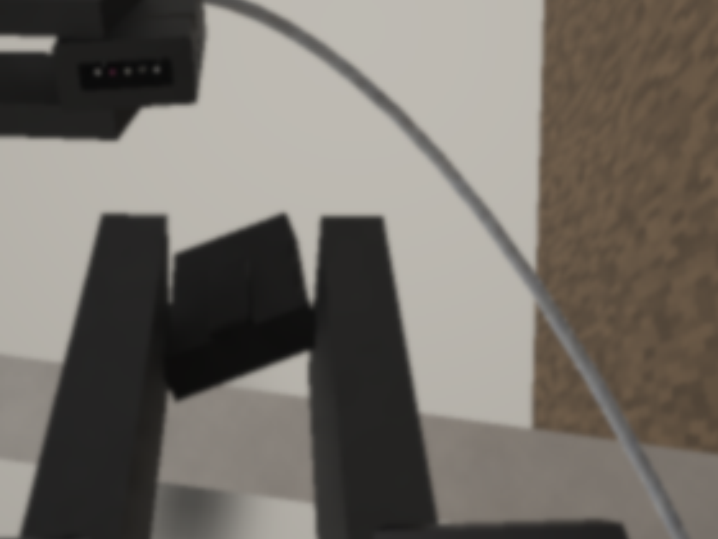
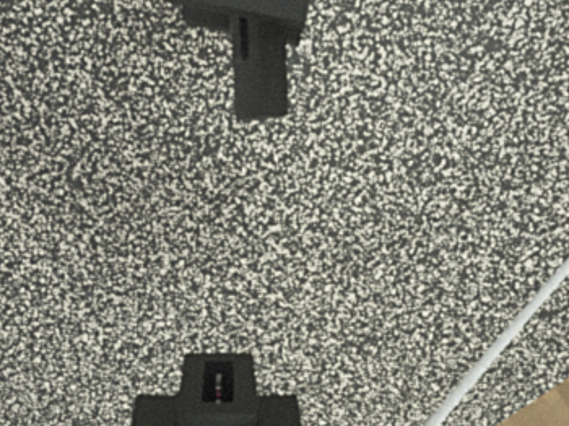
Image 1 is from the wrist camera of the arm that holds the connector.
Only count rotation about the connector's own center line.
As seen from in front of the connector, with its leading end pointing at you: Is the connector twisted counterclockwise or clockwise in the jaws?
Clockwise
